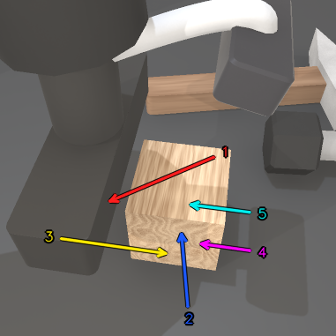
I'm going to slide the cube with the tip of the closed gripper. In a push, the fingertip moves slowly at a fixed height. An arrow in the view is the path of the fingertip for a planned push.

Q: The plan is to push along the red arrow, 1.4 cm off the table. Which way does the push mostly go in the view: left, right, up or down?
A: left

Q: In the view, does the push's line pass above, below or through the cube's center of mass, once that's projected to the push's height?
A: Above it

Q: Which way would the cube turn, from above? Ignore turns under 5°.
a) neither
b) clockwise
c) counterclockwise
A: c
